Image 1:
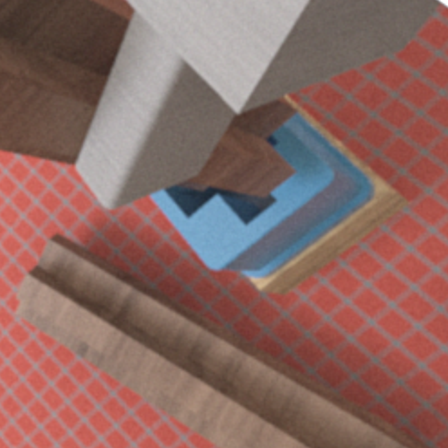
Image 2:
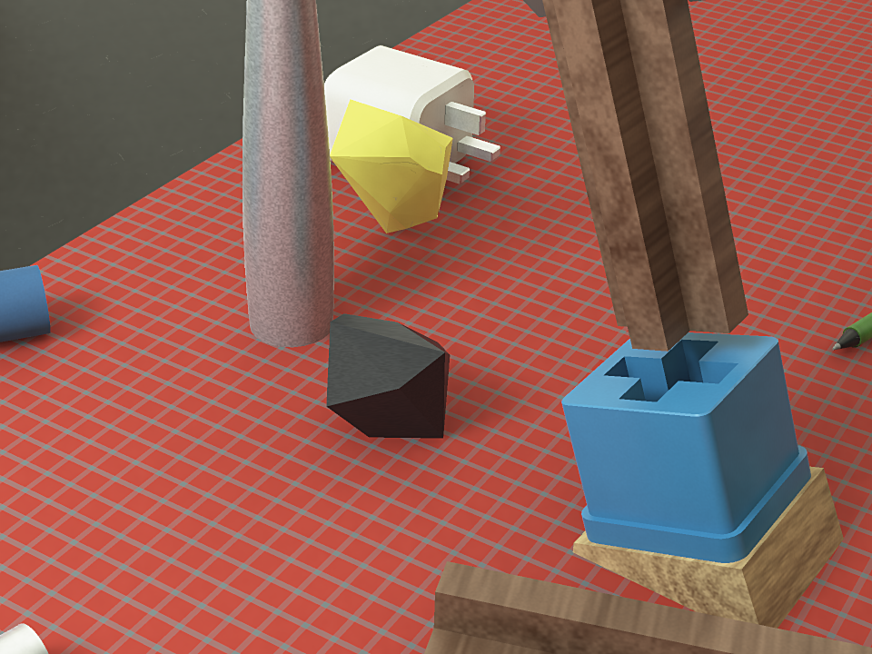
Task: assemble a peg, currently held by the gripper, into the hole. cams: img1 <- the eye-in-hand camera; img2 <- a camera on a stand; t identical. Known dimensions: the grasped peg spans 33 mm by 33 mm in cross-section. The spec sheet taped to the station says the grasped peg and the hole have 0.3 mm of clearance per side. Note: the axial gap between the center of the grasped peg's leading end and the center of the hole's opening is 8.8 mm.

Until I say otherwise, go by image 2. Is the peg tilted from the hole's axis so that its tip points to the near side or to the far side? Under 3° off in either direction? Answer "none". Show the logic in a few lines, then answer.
Tip at [681, 320]
50 mm back along its center line: [643, 138]
If it were straight, that would be at [643, 137]
The difference has a component of 1.0 px to the near side
At about 1.14 px/mm, that's 1.0 / 1.14 = 0.9 mm
Its tail end leans asin(0.9 / 50) = 1° that way, so its tip points to the far side
Answer: none
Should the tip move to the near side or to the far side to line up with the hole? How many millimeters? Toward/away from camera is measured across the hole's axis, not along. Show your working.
Image 2: tip at [681, 320], hole at [669, 369]
Image 1: tip at [235, 137], hole at [218, 167]
Let g be the gap along the axis, d the offset away from image 2's camera, and s the offset to the right in image 2
s ≈ 5.6 mm
In image 2 it looks 11.7 mm out along the axis: 0.91 g + 0.42 d = 11.7
In image 1 it looks -9.1 mm across the axis (down is positive): -1.0 d - 0.05 s = -9.1
Solving: g = 8.8 mm, d = 8.8 mm
Answer: 8.8 mm to the near side
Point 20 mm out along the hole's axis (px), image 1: [191, 158]
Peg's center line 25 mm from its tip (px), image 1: [200, 125]
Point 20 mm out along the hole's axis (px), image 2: [654, 298]
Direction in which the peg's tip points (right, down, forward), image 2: [0.25, 0.89, 0.37]
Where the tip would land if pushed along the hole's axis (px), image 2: [688, 351]
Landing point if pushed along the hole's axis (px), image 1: [246, 142]
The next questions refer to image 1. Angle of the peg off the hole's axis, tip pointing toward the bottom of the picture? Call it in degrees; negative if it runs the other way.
-1
